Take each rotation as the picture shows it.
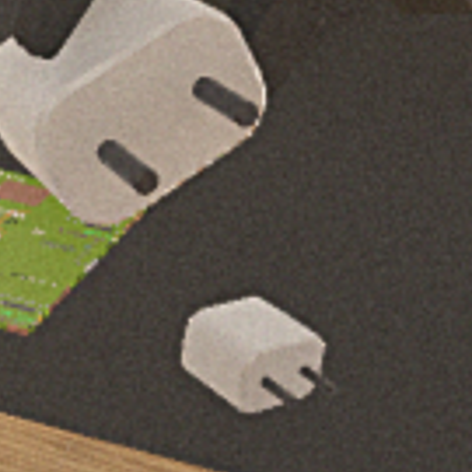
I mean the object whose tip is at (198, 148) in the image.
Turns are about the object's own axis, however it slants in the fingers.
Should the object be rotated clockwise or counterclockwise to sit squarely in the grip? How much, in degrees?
Counterclockwise, 19°
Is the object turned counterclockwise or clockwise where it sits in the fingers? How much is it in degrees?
Clockwise, 19°
